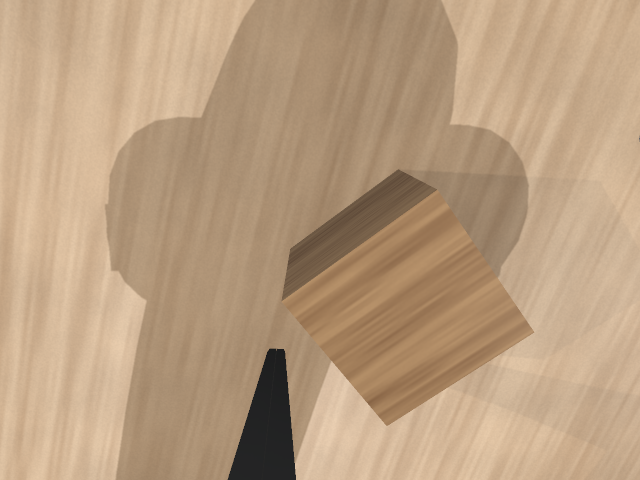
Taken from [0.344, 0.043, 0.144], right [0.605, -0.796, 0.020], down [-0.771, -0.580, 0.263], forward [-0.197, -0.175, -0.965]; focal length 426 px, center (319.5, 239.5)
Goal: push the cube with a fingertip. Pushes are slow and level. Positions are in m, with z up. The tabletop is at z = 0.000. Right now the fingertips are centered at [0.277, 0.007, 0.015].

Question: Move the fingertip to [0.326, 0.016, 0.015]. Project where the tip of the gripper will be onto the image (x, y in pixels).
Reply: [345, 226]

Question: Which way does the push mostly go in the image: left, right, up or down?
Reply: up

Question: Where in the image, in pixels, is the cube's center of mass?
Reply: [393, 284]

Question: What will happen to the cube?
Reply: It slides, and turns clockwise by about 35° (seen from above).

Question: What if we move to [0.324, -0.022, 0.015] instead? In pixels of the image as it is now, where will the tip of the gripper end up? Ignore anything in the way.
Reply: [431, 298]
